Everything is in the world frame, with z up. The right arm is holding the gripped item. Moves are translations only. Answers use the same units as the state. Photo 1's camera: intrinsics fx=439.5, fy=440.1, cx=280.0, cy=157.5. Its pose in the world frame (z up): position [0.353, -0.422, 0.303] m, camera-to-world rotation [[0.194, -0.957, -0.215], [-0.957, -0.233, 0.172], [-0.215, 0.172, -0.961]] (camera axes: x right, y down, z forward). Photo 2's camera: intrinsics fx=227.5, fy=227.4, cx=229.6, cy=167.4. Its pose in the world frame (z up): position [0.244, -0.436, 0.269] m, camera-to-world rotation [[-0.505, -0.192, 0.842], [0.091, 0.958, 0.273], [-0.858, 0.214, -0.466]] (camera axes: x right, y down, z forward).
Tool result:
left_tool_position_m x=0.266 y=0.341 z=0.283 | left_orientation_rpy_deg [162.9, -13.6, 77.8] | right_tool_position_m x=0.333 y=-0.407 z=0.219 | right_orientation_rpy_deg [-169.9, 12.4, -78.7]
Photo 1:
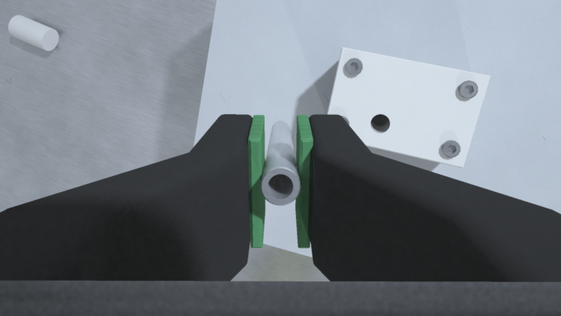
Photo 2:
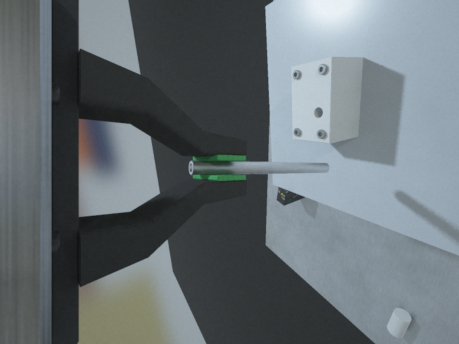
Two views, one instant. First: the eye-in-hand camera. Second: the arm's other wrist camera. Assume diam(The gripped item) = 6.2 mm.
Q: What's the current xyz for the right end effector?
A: x=0.333 y=-0.407 z=0.219
